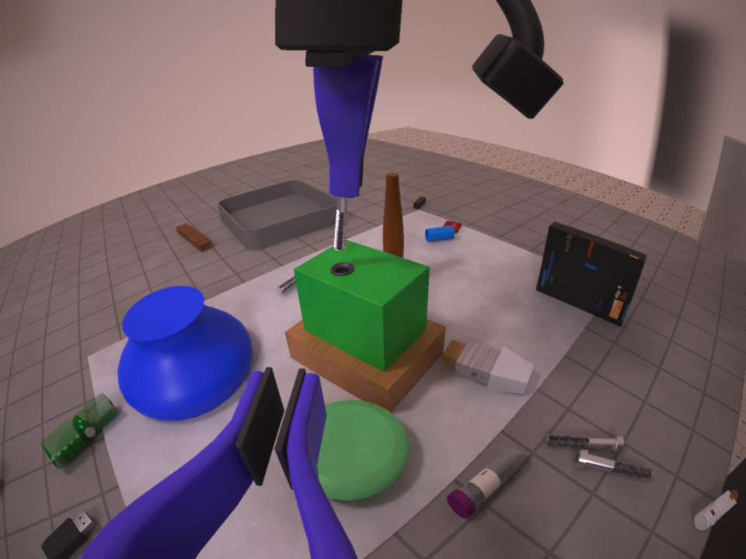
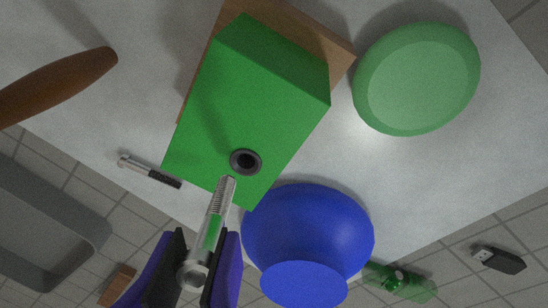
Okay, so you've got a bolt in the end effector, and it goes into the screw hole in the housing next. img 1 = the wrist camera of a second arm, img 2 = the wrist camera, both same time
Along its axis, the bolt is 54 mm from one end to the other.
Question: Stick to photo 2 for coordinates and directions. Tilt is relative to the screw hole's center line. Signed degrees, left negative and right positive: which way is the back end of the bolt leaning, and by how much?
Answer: +2°
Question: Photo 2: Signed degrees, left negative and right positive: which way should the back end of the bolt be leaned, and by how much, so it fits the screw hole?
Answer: -2°
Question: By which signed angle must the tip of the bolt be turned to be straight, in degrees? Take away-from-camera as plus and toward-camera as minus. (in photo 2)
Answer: -11°
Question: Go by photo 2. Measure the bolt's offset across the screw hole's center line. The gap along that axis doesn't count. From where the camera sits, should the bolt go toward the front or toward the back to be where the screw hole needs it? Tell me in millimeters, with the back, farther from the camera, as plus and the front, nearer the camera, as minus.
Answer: -3.7 mm
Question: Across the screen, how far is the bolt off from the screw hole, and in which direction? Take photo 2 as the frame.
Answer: 4.6 mm to the left
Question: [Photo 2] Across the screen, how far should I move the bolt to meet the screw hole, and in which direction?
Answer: 4.6 mm to the right
